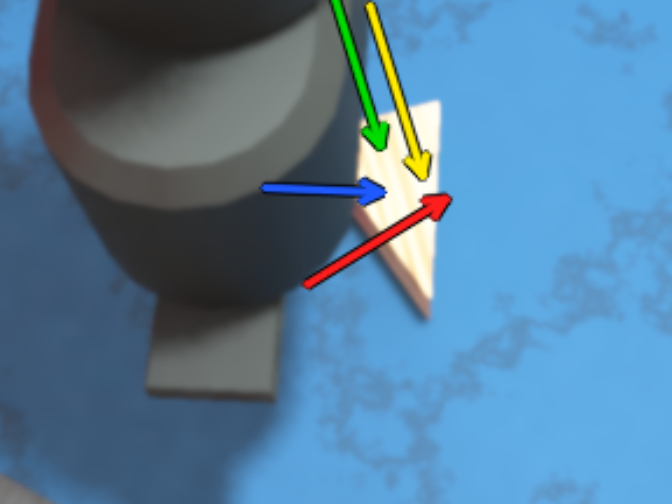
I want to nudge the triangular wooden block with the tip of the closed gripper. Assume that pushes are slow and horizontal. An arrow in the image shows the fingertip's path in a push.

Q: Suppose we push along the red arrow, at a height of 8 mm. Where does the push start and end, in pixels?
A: From (307, 284) to (445, 199)

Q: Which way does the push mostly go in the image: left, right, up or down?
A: right

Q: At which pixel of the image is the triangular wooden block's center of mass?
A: (393, 189)

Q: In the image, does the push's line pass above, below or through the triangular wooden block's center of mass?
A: Below it

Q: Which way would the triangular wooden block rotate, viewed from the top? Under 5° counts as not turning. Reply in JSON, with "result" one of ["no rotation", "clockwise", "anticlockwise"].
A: {"result": "anticlockwise"}
